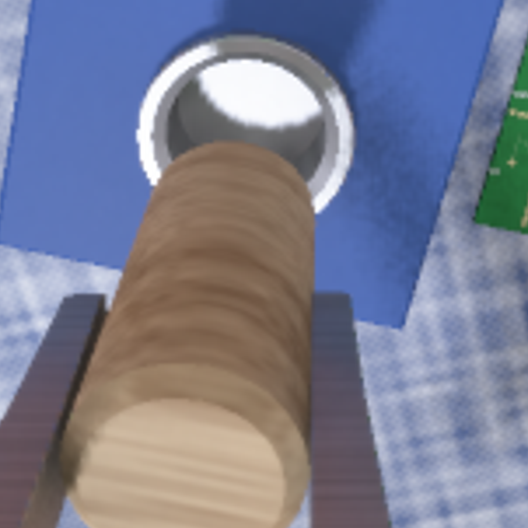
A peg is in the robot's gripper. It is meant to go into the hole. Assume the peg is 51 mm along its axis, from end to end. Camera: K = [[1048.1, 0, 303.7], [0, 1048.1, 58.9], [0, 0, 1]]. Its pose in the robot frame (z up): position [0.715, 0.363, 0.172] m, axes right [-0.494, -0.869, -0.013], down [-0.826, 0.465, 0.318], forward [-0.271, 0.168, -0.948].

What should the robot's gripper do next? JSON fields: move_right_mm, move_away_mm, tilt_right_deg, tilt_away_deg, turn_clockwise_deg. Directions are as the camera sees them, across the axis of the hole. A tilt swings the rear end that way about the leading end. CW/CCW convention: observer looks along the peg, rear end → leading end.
{"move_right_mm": 0.0, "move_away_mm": 0.2, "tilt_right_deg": 1, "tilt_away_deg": 0, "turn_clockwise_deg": 0}
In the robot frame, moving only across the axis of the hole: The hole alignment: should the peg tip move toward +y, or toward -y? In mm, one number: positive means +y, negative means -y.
0
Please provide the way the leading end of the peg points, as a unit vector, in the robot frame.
[0.00, -0.01, -1.00]
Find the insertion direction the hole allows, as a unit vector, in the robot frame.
[0.00, 0.00, -1.00]
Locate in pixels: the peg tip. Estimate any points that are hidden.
x=233, y=211
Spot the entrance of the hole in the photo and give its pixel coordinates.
x=245, y=141
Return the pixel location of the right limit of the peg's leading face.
x=299, y=222
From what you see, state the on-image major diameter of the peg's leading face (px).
134 px
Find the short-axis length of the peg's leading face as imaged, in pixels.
120 px
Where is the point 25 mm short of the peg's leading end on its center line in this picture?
x=213, y=316
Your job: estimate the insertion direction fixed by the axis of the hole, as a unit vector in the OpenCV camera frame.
[0.01, -0.32, 0.95]
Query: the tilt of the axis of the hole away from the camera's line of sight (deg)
23.3°
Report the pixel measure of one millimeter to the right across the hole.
6.6
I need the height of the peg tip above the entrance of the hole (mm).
24 mm
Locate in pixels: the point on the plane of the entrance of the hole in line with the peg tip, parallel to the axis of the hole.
x=245, y=139
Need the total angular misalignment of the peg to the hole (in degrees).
0.6°
